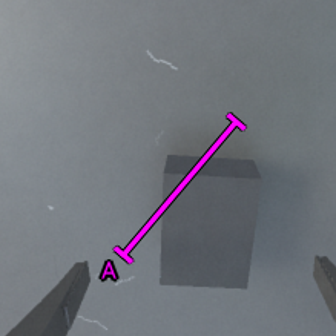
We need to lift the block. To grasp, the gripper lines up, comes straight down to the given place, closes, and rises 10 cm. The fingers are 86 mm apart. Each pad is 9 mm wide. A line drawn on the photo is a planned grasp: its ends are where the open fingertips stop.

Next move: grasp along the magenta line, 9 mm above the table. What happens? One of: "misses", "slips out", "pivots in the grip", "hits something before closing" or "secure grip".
slips out
